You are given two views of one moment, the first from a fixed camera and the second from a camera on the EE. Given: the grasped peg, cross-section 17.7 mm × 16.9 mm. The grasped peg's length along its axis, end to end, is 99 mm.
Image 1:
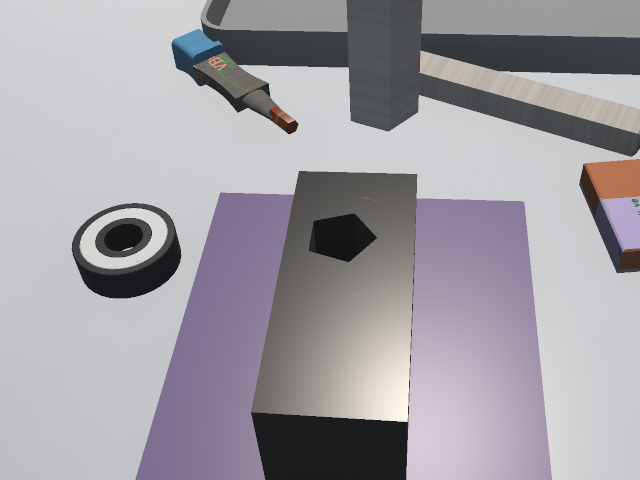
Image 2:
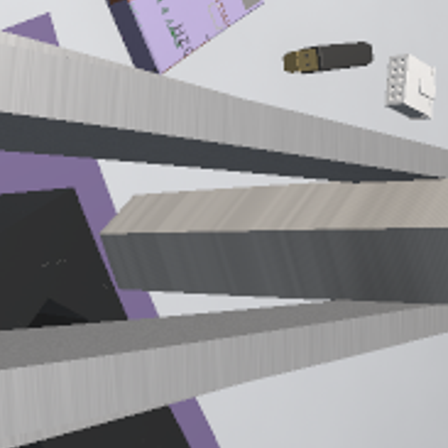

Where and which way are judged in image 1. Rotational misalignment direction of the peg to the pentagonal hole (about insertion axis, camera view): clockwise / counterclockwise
clockwise
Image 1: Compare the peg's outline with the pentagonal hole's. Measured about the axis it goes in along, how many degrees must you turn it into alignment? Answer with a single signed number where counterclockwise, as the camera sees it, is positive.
+4 degrees
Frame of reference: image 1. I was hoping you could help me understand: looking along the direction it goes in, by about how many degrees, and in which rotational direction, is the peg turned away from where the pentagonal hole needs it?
4° clockwise
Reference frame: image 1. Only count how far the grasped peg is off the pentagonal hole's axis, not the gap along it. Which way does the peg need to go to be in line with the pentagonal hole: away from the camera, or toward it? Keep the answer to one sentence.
It needs to go toward the camera.
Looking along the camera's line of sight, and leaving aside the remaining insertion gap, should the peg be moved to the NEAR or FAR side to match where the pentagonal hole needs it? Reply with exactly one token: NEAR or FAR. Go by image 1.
NEAR
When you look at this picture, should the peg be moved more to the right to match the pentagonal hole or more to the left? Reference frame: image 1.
left
